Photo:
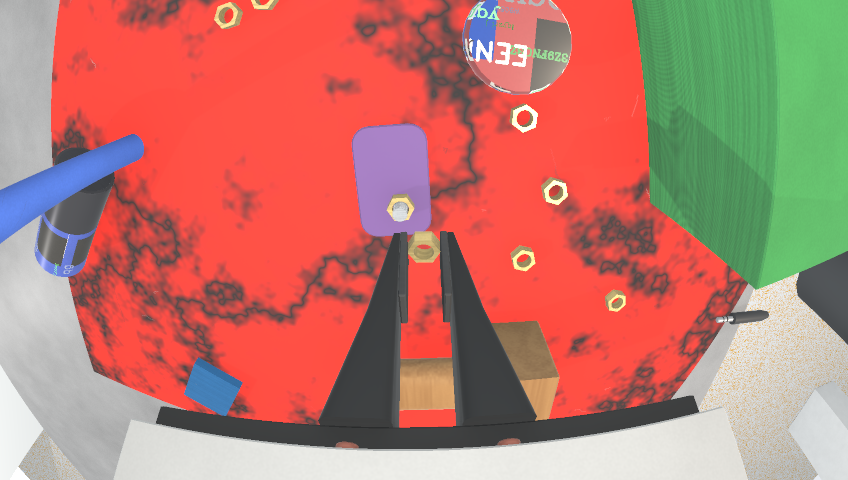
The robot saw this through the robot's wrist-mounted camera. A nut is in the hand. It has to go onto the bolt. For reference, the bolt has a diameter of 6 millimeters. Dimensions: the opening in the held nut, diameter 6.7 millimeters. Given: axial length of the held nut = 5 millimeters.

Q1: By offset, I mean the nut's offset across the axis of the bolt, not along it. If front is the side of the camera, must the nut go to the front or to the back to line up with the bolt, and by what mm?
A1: To the front, 0.8 mm.
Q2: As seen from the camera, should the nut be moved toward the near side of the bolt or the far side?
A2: near
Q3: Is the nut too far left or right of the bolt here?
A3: right
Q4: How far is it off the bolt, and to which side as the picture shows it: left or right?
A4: 9.3 mm to the right
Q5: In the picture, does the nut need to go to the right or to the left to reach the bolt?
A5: It needs to go to the left.
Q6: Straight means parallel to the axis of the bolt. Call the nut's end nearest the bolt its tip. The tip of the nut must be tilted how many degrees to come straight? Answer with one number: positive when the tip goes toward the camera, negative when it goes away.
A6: -15.5°
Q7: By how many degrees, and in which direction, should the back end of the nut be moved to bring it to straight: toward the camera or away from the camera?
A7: 15.5°, toward the camera
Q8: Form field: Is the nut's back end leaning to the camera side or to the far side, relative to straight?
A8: The back end leans 15.5° to the far side.
